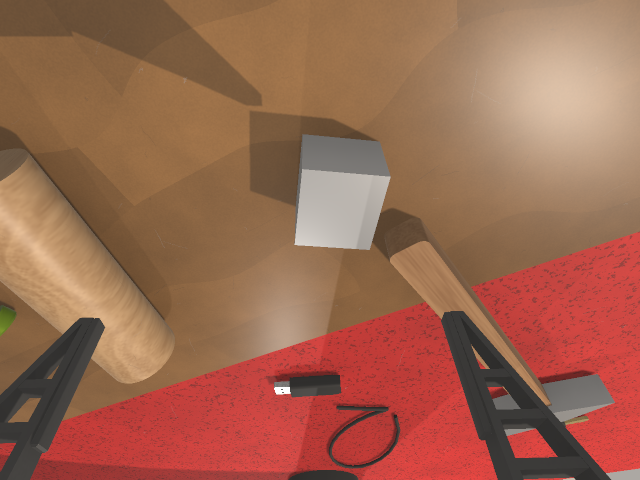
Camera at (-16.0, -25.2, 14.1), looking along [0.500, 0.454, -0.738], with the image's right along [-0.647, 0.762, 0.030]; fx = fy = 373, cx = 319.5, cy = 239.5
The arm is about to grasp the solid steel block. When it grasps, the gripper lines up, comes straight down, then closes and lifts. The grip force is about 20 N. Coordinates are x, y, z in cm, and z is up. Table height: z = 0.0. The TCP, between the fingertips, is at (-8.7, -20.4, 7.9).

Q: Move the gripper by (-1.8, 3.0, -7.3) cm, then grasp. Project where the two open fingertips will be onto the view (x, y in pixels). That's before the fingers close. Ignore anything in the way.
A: (255, 186) and (471, 184)

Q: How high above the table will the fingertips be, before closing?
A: 0.6 cm

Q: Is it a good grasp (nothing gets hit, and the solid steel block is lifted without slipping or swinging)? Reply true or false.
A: true

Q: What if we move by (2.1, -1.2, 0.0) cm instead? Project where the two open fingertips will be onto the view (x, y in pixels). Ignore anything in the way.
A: (33, 339) and (359, 333)
